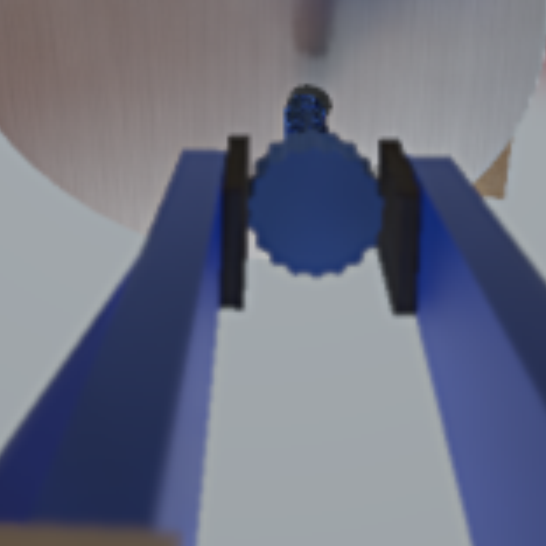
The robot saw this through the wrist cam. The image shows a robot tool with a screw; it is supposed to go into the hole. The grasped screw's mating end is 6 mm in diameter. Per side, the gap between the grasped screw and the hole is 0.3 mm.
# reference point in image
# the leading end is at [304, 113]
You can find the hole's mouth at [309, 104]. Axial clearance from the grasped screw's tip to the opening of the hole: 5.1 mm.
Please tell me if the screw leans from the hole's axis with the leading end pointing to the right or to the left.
left

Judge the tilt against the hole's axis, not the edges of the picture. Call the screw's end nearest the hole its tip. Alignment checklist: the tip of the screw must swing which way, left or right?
right

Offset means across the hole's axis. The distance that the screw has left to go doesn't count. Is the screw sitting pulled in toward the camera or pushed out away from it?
Pulled in toward the camera, 1.9 mm.

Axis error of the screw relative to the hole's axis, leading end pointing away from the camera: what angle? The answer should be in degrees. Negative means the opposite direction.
16.6

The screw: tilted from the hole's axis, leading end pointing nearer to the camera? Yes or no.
no
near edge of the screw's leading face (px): [308, 93]
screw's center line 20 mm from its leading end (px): [310, 172]
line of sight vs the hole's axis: 34.6°
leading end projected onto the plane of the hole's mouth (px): [309, 93]
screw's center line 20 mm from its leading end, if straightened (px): [281, 209]
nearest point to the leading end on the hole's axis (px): [304, 124]
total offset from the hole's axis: 1.9 mm
